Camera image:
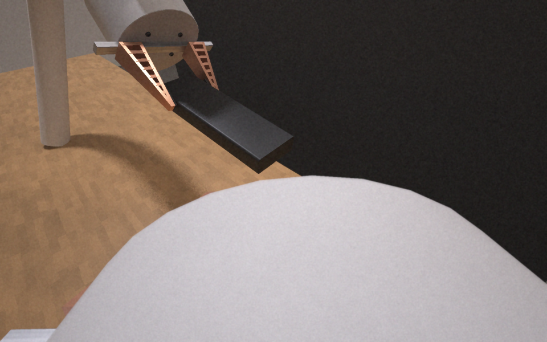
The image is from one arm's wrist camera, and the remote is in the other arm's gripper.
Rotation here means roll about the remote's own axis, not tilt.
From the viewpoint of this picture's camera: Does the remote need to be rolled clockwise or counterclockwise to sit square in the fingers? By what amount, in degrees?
12.3° clockwise
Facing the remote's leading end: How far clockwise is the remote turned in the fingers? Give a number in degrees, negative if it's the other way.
-12.3
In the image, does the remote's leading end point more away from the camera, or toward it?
toward
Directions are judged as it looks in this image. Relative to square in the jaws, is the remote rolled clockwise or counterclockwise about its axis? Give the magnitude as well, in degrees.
12.3° counterclockwise
